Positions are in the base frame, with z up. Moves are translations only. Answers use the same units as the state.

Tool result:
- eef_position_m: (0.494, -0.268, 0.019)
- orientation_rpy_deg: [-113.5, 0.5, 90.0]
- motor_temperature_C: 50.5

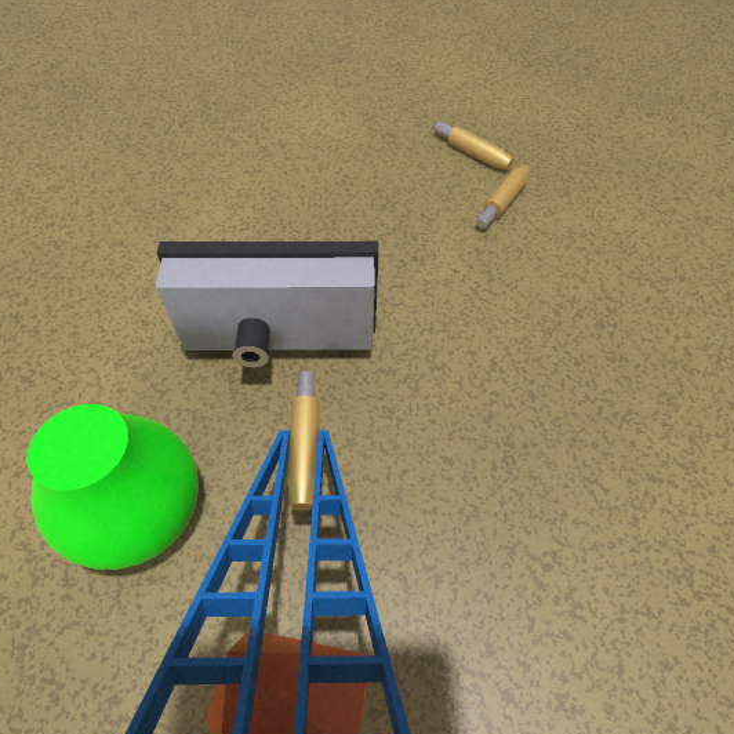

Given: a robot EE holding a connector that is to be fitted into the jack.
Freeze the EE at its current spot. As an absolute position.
(0.494, -0.268, 0.019)

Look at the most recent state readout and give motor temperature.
50.5 C
